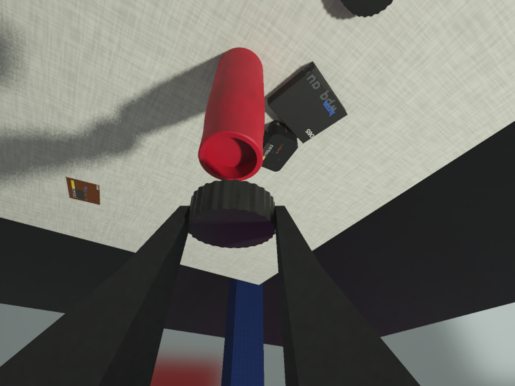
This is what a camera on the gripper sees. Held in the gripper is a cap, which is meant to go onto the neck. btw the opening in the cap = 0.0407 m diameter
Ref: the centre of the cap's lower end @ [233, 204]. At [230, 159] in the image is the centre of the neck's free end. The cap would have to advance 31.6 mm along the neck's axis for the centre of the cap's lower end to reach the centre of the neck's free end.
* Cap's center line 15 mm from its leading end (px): [231, 229]
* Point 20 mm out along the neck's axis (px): [228, 182]
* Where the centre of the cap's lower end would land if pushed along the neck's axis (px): [236, 165]

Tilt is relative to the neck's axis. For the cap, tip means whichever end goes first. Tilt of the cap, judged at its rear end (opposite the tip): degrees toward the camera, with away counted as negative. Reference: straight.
-8°

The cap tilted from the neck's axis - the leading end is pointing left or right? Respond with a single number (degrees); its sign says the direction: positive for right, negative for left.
-1

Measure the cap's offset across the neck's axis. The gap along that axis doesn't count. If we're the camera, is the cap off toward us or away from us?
away from us

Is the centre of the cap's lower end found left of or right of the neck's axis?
Right
